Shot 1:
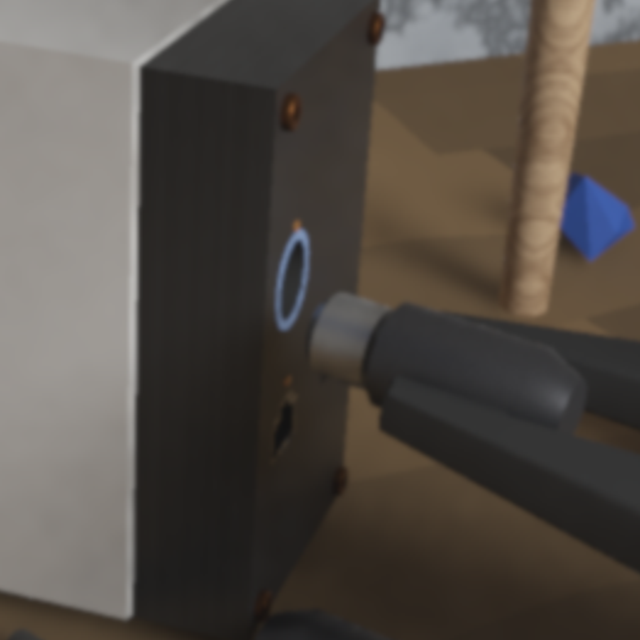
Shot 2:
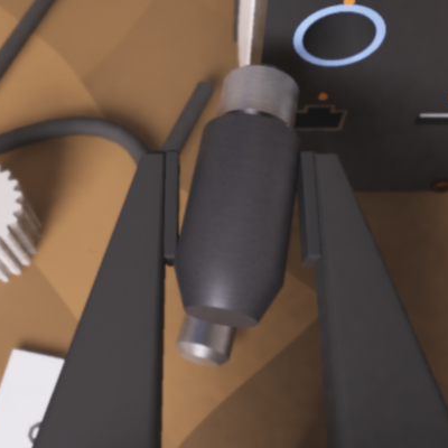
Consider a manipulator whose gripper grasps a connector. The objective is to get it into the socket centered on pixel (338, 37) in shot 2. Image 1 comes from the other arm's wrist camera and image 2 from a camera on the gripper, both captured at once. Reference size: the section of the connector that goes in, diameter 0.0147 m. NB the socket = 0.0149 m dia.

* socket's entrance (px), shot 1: (292, 280)
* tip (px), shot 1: (319, 329)
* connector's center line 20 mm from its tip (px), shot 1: (424, 365)
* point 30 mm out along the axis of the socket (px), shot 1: (454, 310)
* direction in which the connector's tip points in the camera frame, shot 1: [-0.88, -0.33, 0.35]
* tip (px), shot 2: (262, 79)
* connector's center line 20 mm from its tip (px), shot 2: (246, 169)
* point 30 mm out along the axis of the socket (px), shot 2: (358, 165)
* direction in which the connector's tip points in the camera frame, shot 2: [0.19, -0.87, 0.45]
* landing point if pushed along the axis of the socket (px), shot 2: (260, 40)
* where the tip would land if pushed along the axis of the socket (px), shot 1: (263, 319)
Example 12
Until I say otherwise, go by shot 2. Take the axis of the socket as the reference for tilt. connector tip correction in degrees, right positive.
-11
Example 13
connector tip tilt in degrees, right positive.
11
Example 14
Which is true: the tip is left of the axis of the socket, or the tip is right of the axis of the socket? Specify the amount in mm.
15.8 mm left
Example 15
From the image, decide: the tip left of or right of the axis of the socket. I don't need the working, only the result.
left
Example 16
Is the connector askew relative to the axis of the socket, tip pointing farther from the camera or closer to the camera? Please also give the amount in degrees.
0 deg
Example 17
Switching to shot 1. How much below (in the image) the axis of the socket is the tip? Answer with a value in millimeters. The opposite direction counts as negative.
7.6
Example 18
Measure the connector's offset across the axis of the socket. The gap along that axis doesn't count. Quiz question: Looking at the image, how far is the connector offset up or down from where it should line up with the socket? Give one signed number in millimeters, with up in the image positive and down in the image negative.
-7.6 mm
